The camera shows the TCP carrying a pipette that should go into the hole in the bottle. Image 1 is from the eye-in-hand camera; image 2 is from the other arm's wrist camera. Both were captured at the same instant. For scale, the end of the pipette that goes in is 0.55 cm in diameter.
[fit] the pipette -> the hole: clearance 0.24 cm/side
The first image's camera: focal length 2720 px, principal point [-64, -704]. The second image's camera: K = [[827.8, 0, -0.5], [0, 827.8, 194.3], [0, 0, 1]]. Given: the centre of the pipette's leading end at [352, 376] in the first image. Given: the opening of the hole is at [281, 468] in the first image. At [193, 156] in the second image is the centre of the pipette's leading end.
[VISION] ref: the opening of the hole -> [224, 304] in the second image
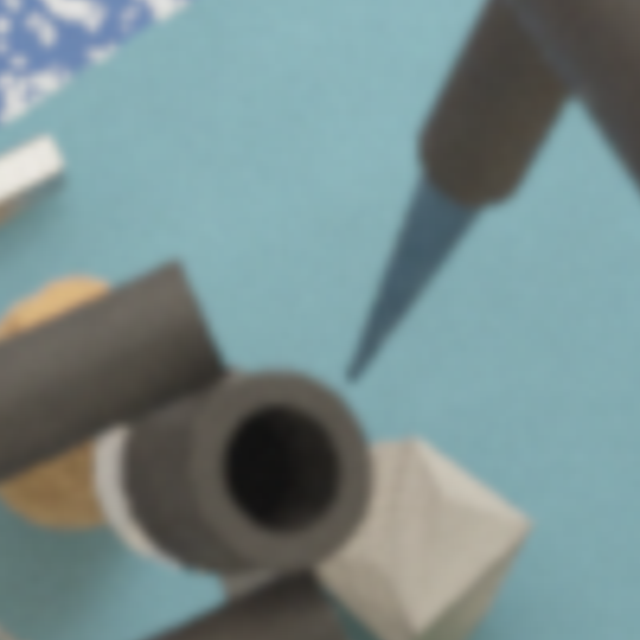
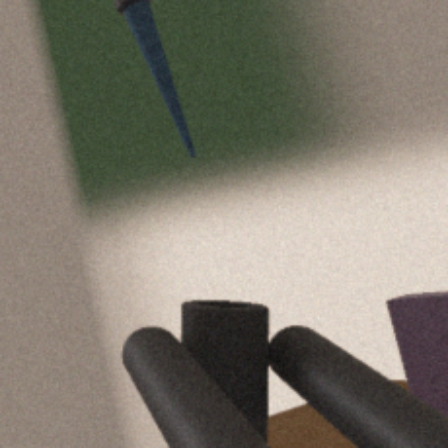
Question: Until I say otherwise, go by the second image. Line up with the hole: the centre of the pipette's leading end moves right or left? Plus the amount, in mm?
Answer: 6.1 mm right
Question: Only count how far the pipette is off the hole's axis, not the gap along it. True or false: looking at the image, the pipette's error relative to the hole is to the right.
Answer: False
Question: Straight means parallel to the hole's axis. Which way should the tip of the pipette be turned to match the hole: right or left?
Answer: Left
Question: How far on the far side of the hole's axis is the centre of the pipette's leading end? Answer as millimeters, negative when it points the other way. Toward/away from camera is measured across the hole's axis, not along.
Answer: +3.1
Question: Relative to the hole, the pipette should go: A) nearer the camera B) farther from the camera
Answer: A
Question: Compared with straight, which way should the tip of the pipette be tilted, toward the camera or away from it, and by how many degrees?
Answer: Away from the camera, 10°
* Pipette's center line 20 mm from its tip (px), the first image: [418, 254]
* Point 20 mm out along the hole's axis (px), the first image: [314, 468]
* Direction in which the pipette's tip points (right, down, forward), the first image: [-0.13, 0.71, 0.69]
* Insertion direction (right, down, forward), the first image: [-0.01, 0.40, 0.92]
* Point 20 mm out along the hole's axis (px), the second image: [226, 197]
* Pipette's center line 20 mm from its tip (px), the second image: [158, 65]
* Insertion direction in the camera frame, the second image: [-0.02, 1.00, -0.01]
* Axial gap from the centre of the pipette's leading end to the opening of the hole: 27.8 mm
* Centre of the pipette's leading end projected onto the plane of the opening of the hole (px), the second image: [191, 301]
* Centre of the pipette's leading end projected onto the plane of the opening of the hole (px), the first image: [303, 386]
